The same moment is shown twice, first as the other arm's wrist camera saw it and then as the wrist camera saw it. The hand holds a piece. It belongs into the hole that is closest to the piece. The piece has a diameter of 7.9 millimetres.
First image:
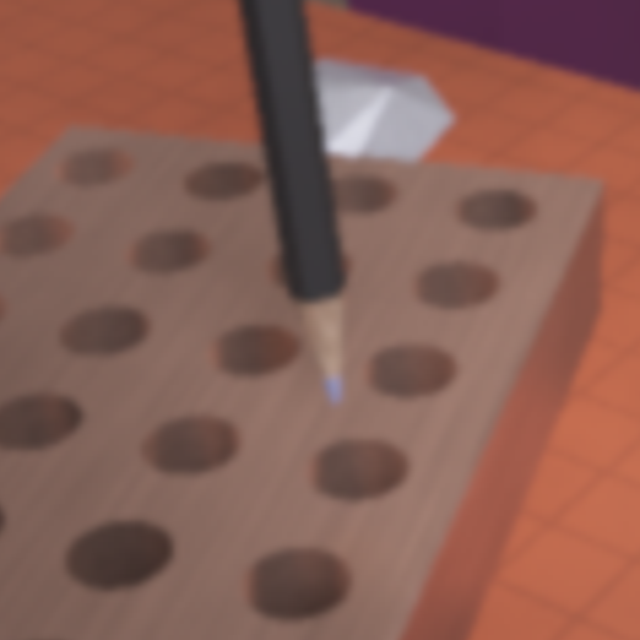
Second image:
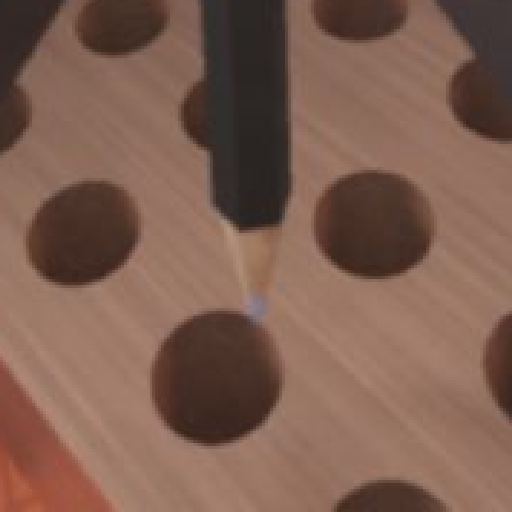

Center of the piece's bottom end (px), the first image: (335, 401)
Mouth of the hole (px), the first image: (357, 468)
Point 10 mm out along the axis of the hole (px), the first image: (351, 407)
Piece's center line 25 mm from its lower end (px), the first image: (307, 227)
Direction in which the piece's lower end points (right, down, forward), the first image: [0.10, 0.81, 0.58]
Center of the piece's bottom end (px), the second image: (257, 319)
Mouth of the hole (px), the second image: (216, 374)
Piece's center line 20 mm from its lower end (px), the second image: (250, 169)
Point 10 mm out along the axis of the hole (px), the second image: (201, 304)
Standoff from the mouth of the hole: 7.8 mm
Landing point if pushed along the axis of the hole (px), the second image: (268, 373)
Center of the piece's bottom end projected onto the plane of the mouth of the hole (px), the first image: (340, 448)
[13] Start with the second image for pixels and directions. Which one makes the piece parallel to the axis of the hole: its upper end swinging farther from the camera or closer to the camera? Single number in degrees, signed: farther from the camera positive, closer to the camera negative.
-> 1.3
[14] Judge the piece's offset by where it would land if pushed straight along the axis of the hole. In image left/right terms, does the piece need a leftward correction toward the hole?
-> Yes
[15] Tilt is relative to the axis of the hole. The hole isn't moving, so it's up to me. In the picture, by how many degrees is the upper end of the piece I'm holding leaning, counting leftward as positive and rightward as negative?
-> -6.5°
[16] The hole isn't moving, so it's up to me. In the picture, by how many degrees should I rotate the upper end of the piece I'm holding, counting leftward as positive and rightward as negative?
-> 6.5°
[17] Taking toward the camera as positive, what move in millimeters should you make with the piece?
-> -1.4 mm
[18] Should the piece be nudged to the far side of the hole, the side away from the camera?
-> Yes
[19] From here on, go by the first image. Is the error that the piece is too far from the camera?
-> Yes
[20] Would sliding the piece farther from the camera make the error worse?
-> Yes
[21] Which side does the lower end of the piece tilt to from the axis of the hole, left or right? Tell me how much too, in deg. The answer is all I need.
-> 2.9° right
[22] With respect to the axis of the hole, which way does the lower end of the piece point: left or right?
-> Right
